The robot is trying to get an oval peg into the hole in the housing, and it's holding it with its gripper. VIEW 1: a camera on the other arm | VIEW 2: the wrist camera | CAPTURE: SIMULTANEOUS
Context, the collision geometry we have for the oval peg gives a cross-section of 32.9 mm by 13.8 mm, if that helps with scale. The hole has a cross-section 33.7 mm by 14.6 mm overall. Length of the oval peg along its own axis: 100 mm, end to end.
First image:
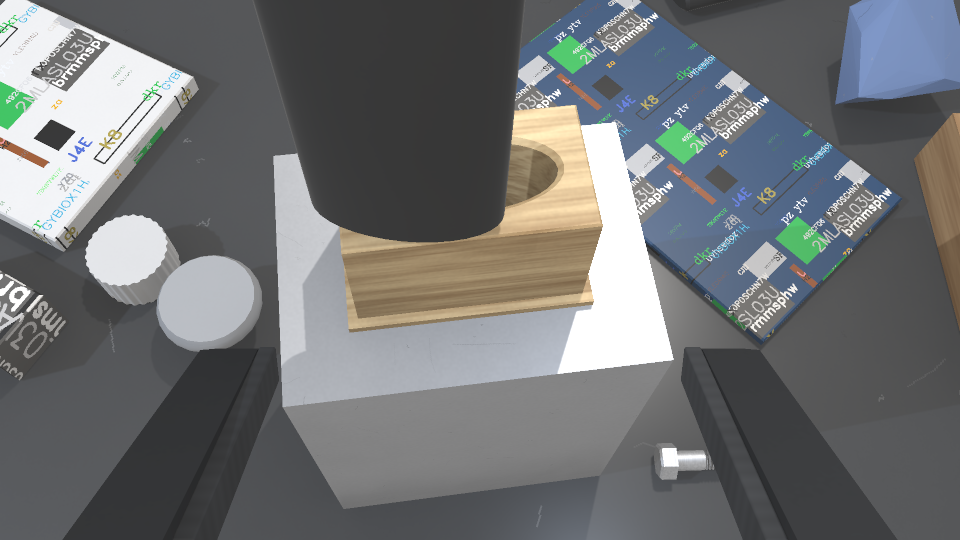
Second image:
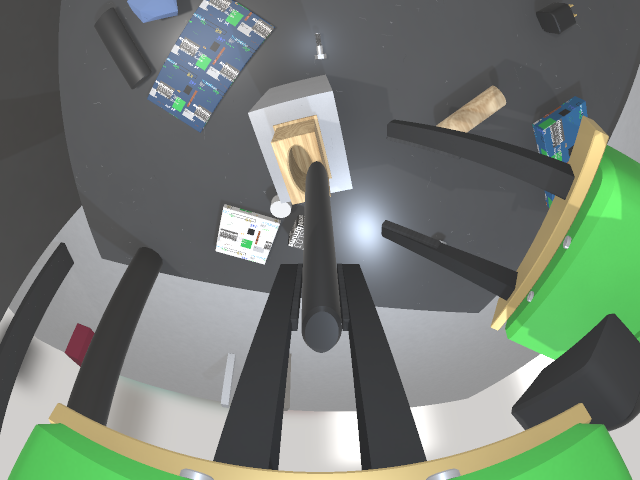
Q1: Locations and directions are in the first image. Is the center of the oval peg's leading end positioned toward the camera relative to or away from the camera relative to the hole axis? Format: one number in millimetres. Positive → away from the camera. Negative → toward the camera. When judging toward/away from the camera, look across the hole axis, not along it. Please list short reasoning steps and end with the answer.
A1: The first image: leading end at (408, 209), hole at (464, 174)
The second image: leading end at (316, 184), hole at (302, 171)
Let g be the gap along the axis, d the offset away from the first image's camera, and s the offset to the right in the first image
s ≈ -10.0 mm
In the first image it looks -6.0 mm out along the axis: 0.53 g + 0.84 d + 0.05 s = -6.0
In the second image it looks 9.4 mm across the axis (right is positive): -0.97 d - 0.24 s = 9.4
Solving: g = 1.1 mm, d = -7.2 mm
So: -7.2
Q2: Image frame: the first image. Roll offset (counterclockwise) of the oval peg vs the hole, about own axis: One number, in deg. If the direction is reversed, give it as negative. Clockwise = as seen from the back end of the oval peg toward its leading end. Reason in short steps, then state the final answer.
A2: Across its leading end, its midline runs from (322, 201) to (494, 217)
Matched to the hole, that would run from (320, 218) to (494, 200)
So it's rolled about 13° clockwise
So: -13
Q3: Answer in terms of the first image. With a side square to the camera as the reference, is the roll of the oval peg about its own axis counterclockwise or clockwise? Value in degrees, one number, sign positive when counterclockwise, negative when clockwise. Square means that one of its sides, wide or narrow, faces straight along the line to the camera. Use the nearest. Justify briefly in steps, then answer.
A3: Across its leading end, its midline runs from (322, 201) to (494, 217)
Square to the camera, that would run from (320, 217) to (494, 200)
So it's rolled about 12° clockwise
So: -12
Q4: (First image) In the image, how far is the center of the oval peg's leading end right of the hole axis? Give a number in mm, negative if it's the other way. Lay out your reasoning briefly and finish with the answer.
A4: Leading end at (408, 209), hole at (464, 174)
Gap along the axis ≈ 1.2 mm
Pushed straight in, it lands at (408, 212)
Its miss has a component of 57.3 px left
Scale that way ≈ 5.76 px/mm
Offset = 57.3 / 5.76 = 9.9 mm
So: -9.9
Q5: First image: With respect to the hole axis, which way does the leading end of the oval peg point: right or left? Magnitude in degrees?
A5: 0°
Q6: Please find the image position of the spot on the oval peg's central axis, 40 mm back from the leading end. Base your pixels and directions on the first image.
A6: (392, 53)
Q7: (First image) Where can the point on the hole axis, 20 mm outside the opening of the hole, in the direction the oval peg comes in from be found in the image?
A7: (465, 105)
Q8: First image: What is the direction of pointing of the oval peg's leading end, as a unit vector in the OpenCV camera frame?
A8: [-0.02, 0.44, 0.90]
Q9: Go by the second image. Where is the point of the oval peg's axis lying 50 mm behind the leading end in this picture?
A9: (318, 238)
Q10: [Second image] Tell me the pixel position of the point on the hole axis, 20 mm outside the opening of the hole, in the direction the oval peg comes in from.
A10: (301, 187)
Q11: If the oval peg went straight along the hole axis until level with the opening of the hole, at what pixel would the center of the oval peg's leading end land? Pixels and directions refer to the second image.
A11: (316, 183)
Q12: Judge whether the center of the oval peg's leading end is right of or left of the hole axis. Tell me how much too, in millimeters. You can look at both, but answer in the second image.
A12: right, 8.9 mm
